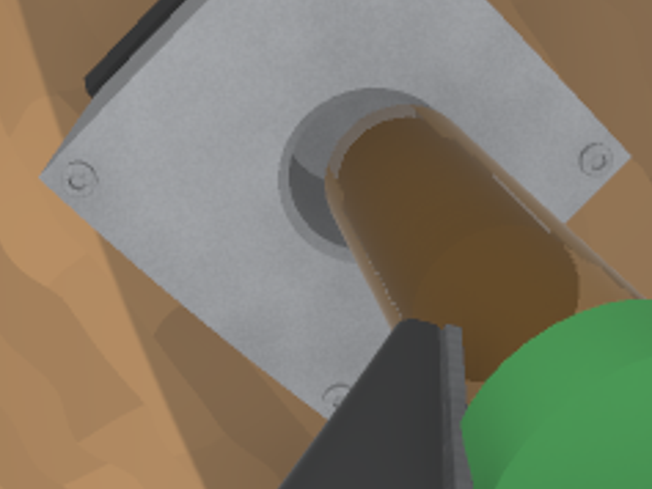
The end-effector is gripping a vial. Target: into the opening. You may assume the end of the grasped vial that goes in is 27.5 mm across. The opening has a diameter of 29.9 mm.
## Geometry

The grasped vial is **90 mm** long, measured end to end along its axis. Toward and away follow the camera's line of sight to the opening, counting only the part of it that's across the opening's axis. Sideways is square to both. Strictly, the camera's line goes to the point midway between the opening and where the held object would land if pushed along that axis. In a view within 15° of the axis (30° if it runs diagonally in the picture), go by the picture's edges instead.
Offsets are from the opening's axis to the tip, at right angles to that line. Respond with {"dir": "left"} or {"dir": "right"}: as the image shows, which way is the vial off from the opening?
{"dir": "right"}
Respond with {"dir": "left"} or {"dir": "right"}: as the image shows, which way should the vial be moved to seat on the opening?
{"dir": "left"}
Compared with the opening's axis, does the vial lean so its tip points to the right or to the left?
left
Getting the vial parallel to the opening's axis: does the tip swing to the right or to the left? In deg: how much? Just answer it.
right, 5°
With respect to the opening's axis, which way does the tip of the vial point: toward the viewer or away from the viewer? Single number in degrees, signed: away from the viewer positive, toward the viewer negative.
-4
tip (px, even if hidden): (399, 176)
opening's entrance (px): (372, 179)
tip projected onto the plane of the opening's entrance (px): (398, 173)
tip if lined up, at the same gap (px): (373, 181)
